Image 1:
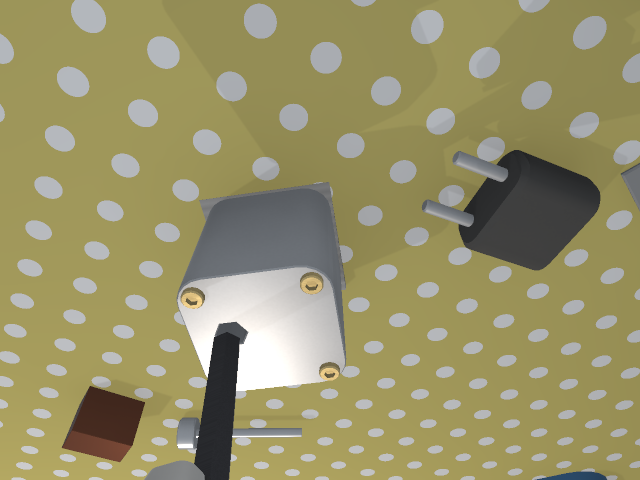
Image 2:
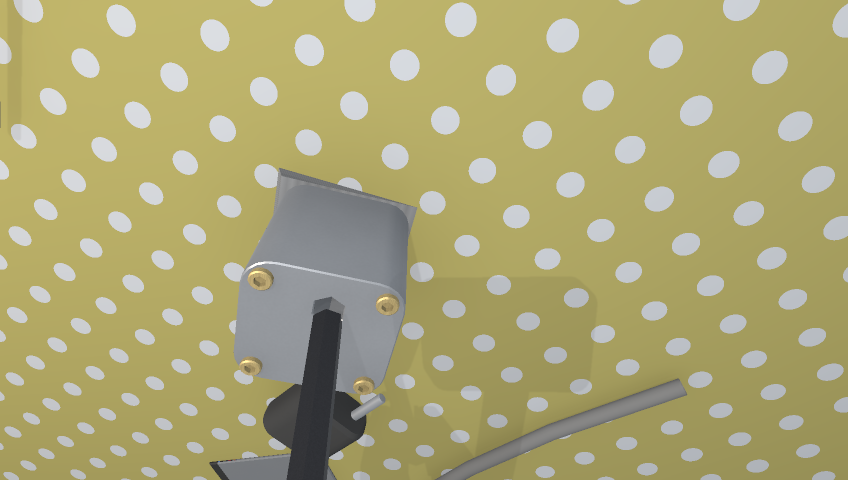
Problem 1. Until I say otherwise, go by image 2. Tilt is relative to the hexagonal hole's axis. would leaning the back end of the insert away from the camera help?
no

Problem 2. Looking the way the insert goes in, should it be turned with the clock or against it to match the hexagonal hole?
With it

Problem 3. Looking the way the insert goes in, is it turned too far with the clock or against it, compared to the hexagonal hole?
Against it

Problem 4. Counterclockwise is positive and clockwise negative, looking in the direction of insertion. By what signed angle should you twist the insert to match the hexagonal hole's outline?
-15°

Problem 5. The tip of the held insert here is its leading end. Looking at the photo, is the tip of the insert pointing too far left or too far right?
It's pointing too far left.
